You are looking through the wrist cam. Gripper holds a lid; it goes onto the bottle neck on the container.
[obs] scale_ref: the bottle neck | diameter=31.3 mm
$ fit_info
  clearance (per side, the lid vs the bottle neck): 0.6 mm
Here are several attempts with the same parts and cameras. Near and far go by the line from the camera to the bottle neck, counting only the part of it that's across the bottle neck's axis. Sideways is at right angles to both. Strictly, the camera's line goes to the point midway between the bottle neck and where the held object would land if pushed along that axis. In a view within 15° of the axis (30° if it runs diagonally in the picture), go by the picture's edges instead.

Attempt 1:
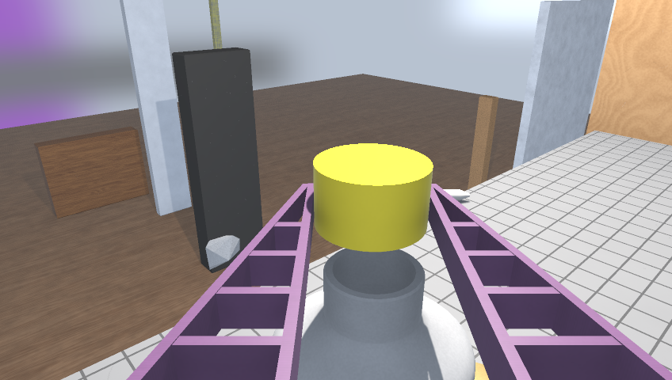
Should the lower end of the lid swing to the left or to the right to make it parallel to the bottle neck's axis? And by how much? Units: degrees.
0°

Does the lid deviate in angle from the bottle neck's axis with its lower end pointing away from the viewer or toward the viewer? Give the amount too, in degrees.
0°

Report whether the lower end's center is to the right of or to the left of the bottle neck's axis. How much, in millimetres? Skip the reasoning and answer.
1.7 mm left

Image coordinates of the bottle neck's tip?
(373, 269)

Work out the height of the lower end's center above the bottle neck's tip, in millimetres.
11.7

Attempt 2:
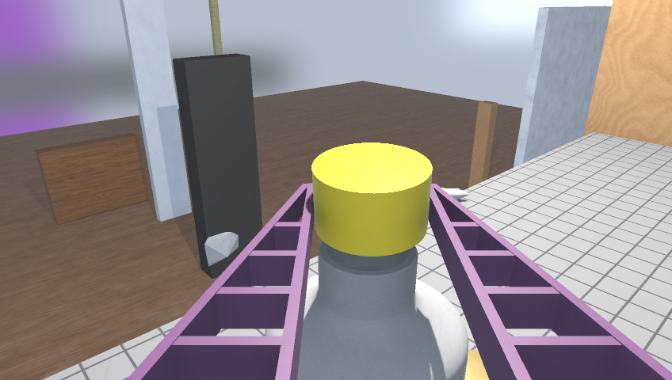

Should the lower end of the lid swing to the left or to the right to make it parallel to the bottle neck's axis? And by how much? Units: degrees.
1° left

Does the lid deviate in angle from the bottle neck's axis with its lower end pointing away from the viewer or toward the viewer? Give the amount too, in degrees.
5° away

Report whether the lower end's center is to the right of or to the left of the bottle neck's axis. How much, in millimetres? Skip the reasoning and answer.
0.7 mm right

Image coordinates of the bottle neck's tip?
(367, 248)

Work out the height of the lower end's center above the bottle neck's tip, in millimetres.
6.7

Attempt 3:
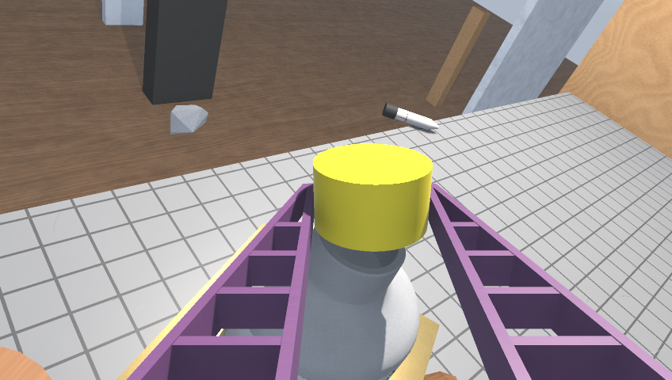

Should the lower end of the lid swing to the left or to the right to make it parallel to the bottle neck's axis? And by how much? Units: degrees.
22° left

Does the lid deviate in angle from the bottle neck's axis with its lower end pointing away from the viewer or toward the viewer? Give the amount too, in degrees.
10° toward

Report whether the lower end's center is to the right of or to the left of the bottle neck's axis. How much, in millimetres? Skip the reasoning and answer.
0.3 mm right

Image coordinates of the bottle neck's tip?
(362, 236)

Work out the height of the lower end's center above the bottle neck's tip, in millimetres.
7.3

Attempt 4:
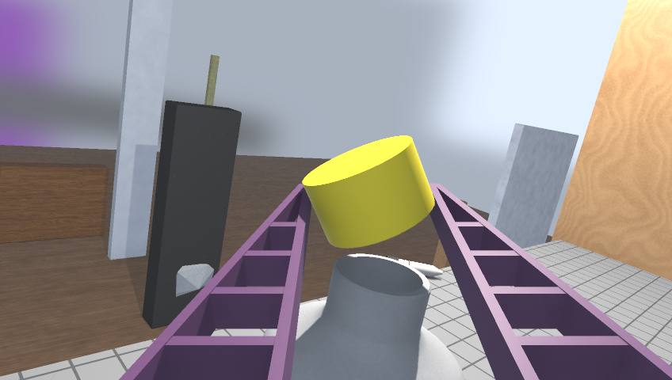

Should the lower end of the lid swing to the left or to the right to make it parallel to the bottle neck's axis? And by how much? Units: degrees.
32° left

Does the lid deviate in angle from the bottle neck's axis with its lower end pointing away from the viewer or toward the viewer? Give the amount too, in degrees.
9° away

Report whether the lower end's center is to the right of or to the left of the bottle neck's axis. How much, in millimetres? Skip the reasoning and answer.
4.5 mm left

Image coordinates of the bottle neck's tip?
(382, 273)

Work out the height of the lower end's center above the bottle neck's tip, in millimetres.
16.5

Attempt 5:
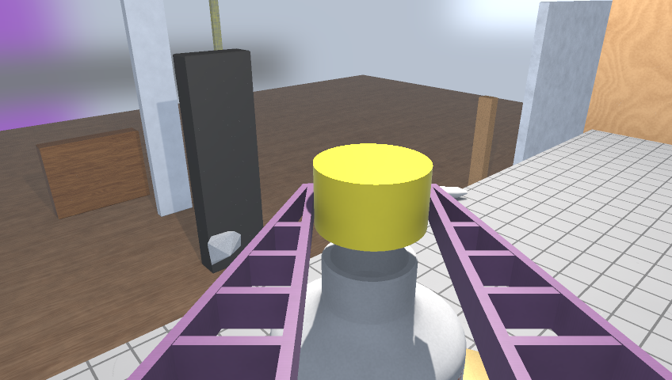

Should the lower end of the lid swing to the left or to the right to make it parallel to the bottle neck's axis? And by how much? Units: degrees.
0°

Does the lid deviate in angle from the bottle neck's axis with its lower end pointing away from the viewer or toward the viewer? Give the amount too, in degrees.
0°

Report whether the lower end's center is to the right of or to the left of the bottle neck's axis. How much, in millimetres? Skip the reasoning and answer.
0.0 mm

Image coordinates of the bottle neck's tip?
(369, 254)

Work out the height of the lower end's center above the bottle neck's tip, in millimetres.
11.7

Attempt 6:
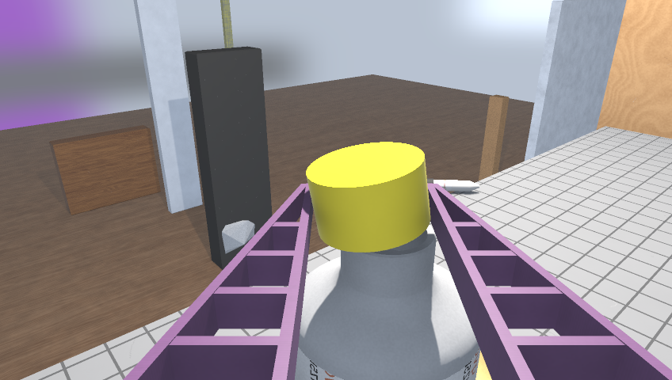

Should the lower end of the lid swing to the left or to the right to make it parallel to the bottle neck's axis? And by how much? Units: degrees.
10° left

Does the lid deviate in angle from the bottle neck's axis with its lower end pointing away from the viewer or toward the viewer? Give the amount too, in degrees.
1° away

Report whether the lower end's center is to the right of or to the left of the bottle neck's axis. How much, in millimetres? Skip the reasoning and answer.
4.7 mm left

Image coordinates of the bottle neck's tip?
(388, 230)

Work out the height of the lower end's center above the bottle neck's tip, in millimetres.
5.6

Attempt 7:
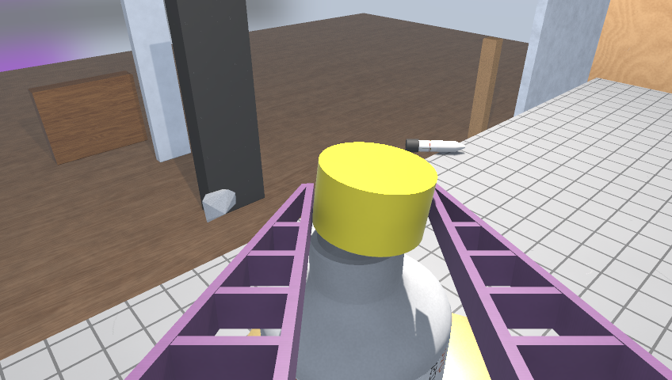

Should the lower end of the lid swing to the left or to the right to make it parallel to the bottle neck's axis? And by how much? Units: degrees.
7° right

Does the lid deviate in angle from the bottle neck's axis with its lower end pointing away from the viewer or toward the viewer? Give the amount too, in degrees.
3° toward

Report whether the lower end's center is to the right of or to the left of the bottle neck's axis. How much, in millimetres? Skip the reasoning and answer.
3.3 mm right

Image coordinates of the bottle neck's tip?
(356, 234)

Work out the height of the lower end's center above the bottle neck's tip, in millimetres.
4.6
